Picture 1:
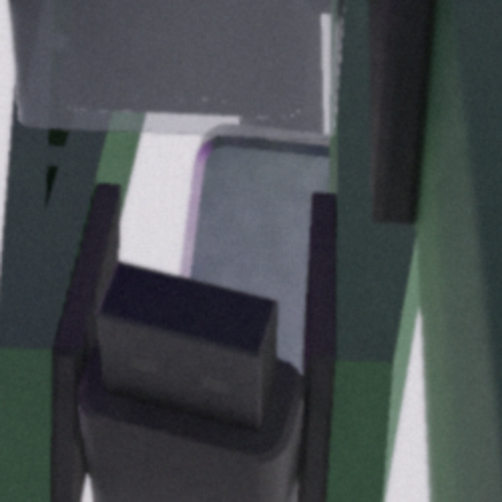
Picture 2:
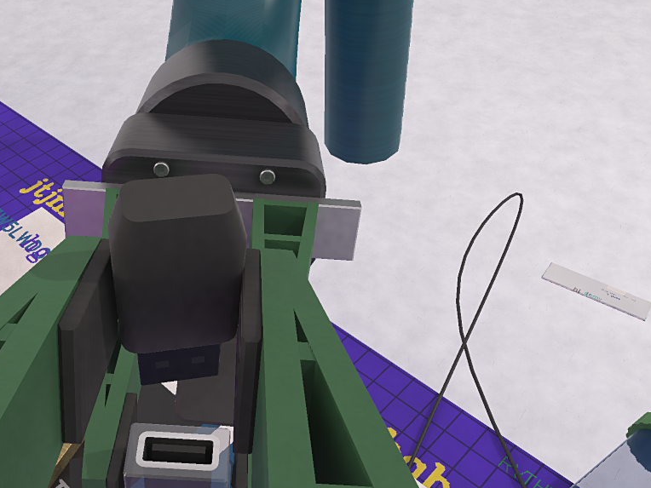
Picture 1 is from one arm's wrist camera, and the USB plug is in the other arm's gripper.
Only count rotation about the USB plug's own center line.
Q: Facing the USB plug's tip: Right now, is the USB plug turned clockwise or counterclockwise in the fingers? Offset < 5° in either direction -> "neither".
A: Clockwise
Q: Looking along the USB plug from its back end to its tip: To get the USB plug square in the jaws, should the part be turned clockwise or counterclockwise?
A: Clockwise
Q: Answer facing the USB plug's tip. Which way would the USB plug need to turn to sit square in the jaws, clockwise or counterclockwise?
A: Counterclockwise
